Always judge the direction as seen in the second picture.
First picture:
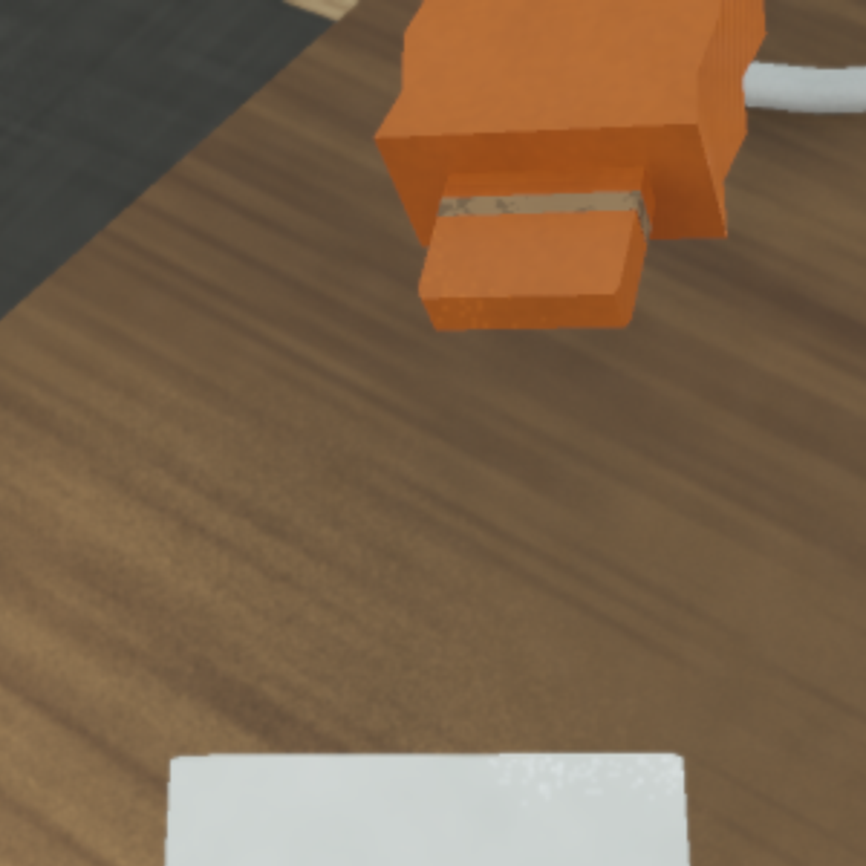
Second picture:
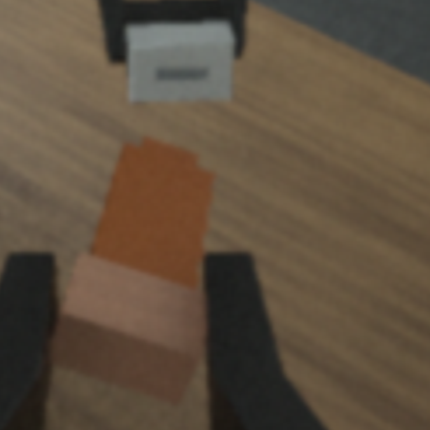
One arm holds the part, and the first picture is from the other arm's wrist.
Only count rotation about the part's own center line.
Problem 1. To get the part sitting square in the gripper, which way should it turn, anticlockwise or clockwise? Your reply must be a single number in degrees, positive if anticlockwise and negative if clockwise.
18
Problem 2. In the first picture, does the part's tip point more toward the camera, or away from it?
Toward
